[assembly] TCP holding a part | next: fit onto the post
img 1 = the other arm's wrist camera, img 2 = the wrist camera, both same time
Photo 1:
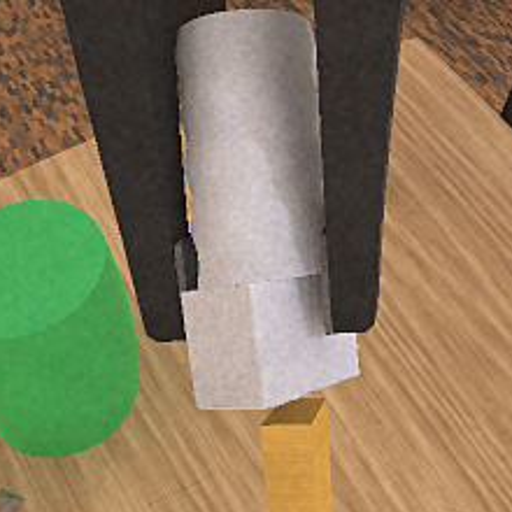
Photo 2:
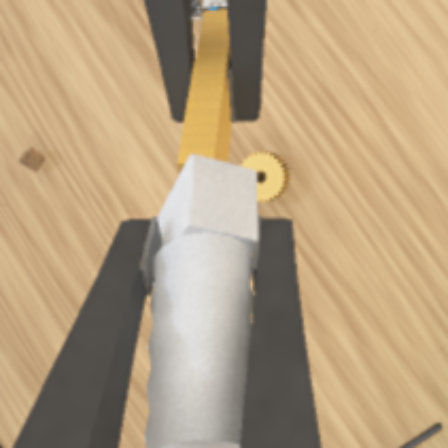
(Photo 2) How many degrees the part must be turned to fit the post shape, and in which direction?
28° counterclockwise
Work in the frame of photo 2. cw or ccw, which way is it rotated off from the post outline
cw
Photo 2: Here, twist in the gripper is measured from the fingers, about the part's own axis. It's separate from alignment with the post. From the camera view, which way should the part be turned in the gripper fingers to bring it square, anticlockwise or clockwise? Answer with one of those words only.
anticlockwise
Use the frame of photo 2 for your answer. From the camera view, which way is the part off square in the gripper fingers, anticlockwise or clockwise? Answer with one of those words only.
clockwise
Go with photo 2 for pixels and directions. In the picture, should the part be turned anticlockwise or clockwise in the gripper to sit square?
anticlockwise
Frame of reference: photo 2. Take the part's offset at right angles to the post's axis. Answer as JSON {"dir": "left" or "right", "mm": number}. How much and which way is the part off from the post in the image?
{"dir": "right", "mm": 0.9}
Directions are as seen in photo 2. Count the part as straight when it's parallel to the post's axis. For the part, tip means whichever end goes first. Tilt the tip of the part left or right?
Right
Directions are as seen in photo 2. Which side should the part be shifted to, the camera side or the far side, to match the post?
The far side, 2.8 mm.
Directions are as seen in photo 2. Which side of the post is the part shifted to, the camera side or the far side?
The camera side, 2.8 mm.
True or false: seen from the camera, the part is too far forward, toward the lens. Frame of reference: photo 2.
True
